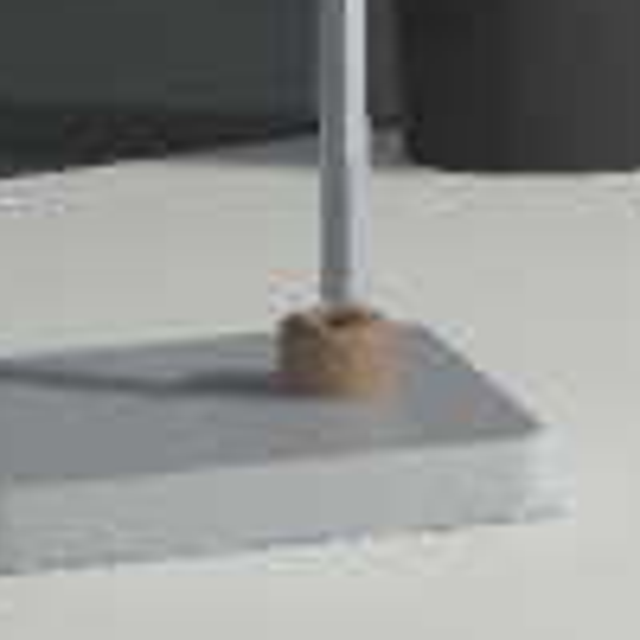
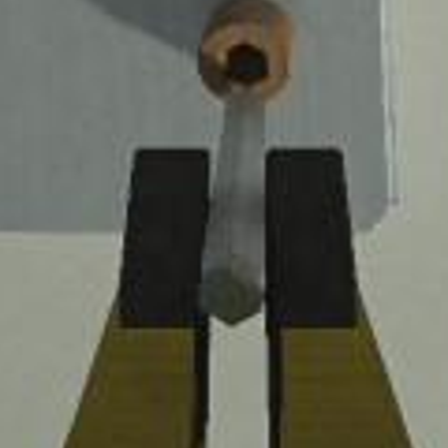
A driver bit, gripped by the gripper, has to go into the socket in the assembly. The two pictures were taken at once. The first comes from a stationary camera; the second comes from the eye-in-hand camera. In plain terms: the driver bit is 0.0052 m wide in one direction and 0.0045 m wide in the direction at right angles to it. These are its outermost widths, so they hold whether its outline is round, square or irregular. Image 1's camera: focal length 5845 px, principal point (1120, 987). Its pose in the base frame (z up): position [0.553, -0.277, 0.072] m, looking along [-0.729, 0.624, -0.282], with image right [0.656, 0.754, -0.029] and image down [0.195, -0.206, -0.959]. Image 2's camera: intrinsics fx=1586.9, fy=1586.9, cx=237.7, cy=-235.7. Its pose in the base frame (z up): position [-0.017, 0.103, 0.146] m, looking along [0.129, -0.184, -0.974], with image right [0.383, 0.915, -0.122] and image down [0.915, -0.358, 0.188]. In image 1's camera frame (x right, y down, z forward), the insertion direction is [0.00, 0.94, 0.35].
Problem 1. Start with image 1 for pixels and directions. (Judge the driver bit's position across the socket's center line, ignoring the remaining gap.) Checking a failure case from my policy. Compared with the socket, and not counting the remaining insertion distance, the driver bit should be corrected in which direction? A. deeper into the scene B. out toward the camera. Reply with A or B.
A
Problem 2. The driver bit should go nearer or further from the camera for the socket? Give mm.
Further, 4 mm.
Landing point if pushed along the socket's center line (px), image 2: (248, 99)
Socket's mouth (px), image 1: (332, 319)
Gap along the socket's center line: 3 mm
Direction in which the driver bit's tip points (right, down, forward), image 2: [0.02, 0.04, 1.00]
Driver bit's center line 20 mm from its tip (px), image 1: (342, 110)
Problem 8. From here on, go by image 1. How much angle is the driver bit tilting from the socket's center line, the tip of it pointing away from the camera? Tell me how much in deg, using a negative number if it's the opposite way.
-18
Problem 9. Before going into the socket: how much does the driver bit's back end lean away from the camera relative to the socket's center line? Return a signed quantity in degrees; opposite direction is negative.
18
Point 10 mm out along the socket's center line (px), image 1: (327, 225)
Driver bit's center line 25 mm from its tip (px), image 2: (242, 152)
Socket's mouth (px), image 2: (243, 65)
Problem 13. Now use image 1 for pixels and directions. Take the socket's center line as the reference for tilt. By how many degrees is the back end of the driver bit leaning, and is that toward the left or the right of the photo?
2°, toward the right.
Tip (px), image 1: (343, 304)
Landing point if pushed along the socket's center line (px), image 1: (344, 328)
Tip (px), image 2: (245, 109)
